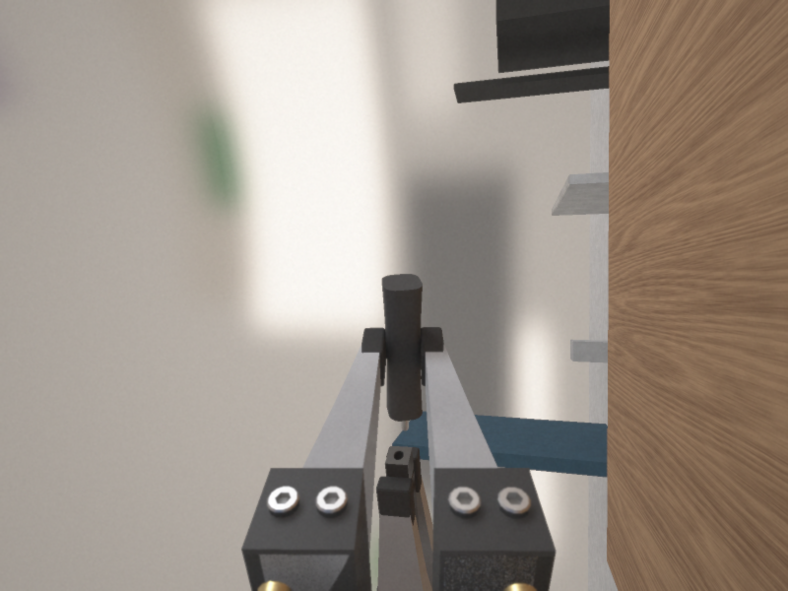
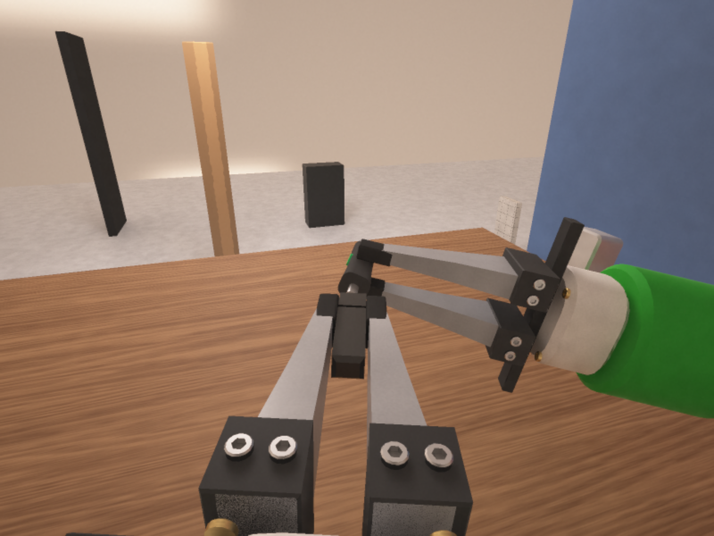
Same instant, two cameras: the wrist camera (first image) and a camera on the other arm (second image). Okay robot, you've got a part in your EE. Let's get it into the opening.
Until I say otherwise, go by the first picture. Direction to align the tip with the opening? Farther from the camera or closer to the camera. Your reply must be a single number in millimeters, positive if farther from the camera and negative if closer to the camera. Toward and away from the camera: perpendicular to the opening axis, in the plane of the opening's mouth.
0
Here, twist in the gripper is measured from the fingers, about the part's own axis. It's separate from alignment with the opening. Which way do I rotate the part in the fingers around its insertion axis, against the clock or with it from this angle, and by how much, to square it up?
With the clock, 11°
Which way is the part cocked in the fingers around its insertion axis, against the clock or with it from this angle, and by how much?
Against the clock, 11°
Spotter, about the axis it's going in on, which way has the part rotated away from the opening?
Counterclockwise
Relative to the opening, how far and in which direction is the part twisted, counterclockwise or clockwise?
It's twisted 20° counterclockwise.
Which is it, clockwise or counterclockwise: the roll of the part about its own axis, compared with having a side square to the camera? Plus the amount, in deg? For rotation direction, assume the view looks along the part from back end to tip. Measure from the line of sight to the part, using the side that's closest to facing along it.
Can't tell exactly from this view: somewhere between 16 degrees clockwise and 15 degrees counterclockwise. I'd look again from closer, or from another side.
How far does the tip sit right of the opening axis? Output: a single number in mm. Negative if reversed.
3
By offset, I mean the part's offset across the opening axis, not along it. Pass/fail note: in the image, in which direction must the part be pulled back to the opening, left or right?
Left
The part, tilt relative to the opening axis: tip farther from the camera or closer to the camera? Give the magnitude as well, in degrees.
Farther, 6 degrees
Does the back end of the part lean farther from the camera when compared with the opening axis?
No
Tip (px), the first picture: (404, 427)
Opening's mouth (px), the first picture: (398, 455)
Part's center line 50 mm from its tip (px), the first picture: (402, 306)
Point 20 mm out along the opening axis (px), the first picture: (394, 410)
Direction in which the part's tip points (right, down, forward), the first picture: [0.03, 0.91, 0.41]
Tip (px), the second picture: (351, 294)
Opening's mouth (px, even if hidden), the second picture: (352, 302)
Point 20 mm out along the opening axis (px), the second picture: (354, 280)
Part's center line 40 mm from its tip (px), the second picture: (360, 263)
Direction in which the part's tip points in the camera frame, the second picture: [-0.11, 0.34, -0.93]
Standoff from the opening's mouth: 12 mm
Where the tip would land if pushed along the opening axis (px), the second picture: (350, 309)
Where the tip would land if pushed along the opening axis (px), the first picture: (407, 454)
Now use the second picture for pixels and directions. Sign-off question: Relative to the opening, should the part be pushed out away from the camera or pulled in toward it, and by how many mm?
In toward the camera, 3 mm
